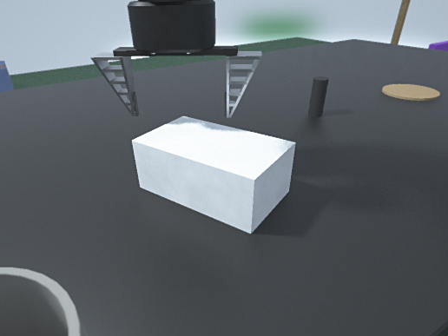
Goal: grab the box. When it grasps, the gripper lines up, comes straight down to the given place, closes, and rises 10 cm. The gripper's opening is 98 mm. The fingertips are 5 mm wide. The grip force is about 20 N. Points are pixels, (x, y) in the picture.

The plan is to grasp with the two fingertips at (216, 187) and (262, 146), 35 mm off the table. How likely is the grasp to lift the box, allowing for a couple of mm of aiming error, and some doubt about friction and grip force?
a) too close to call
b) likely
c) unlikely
a
